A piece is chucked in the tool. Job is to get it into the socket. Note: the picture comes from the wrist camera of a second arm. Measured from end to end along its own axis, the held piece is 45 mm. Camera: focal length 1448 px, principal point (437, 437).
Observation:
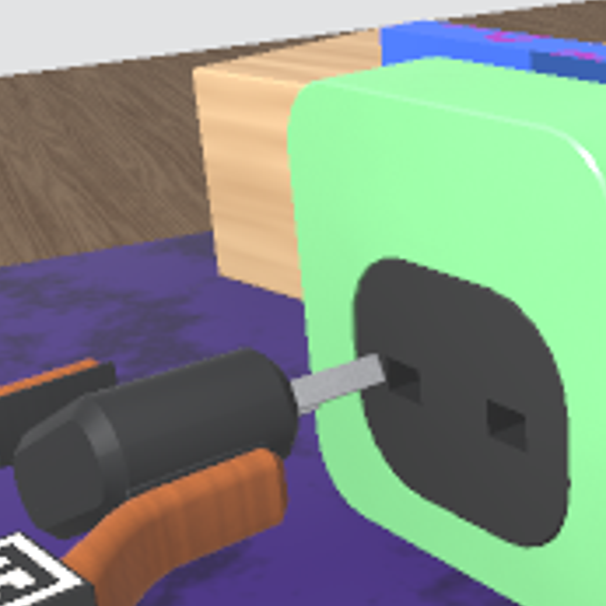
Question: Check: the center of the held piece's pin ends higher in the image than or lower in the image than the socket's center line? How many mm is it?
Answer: 7.7 mm higher
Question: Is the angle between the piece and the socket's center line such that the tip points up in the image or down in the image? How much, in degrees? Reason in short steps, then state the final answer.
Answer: Tip at (340, 385)
30 mm back along its center line: (158, 444)
If it were straight, that would be at (163, 447)
The difference has a component of 4.1 px up in the image
At about 7.23 px/mm, that's 4.1 / 7.23 = 0.6 mm
Its tail end leans asin(0.6 / 30) = 1° that way, so its tip points down in the image
Answer: 1° down
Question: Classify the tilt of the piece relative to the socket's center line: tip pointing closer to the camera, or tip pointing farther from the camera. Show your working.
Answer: Tip at (340, 385)
30 mm back along its center line: (158, 444)
If it were straight, that would be at (163, 447)
The difference has a component of 3.3 px farther from the camera
At about 2.85 px/mm, that's 3.3 / 2.85 = 1.2 mm
Its tail end leans asin(1.2 / 30) = 2° that way, so its tip points closer to the camera
Answer: Closer
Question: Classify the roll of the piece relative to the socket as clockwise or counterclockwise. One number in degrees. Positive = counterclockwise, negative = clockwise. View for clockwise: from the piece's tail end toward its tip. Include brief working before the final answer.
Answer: Across its tip, its midline runs from (335, 372) to (344, 397)
Matched to the socket, that would run from (338, 372) to (341, 397)
So it's rolled about 28° counterclockwise
Answer: 28
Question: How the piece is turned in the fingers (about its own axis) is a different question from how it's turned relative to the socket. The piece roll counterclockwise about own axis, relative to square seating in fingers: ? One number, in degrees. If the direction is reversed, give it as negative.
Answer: 28
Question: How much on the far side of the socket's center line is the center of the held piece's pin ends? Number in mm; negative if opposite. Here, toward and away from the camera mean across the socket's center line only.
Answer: 25.6
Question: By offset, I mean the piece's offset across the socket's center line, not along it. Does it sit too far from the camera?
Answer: Yes.
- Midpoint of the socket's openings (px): (452, 402)
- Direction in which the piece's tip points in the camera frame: [0.81, -0.29, 0.51]
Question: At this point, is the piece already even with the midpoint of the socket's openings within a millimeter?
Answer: Yes
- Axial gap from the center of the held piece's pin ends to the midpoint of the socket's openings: 0.7 mm
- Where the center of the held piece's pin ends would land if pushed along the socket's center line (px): (344, 383)
